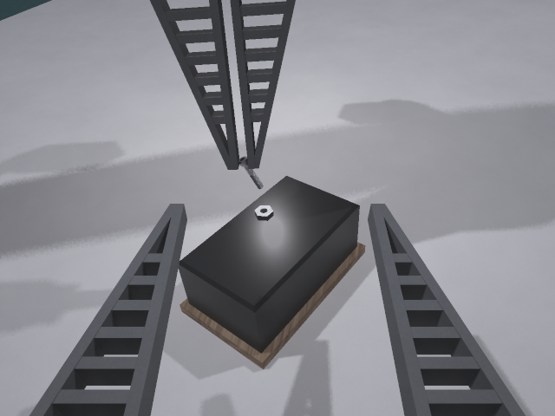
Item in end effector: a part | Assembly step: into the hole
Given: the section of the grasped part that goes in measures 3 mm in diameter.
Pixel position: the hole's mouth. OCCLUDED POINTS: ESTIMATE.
[263, 210]
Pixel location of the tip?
[260, 187]
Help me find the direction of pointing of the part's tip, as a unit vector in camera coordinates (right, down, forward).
[0.46, 0.70, 0.55]
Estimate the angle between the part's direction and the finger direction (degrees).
25°
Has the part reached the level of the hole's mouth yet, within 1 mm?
No
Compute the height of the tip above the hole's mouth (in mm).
17.3 mm
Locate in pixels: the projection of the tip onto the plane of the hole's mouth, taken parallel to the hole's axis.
[264, 214]
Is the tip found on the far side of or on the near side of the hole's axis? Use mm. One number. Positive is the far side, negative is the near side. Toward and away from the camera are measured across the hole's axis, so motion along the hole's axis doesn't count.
-3.3
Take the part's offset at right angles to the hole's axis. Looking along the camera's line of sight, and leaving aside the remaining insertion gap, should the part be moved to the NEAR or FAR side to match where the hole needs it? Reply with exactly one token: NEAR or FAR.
FAR
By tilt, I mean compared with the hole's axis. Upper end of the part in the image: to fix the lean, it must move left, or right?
right
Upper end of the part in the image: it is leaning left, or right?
left
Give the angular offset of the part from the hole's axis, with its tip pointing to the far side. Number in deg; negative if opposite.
-3
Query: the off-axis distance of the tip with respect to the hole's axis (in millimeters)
3.3 mm
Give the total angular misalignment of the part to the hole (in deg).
24°
